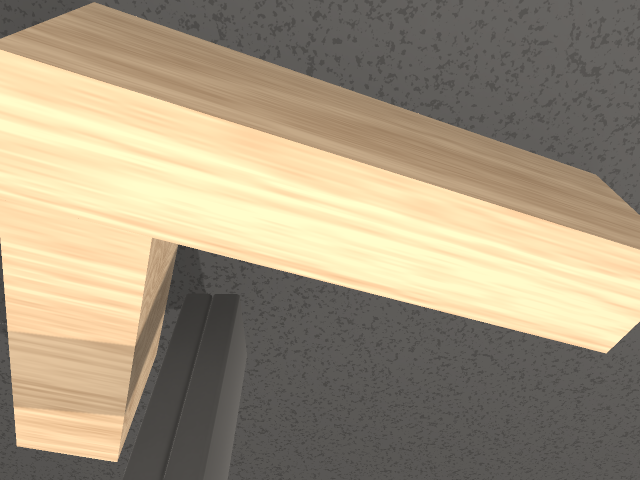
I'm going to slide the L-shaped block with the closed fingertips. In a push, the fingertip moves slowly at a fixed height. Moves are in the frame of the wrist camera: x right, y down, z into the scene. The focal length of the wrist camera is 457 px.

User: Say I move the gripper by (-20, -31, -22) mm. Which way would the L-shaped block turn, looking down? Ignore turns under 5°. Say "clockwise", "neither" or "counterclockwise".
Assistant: clockwise
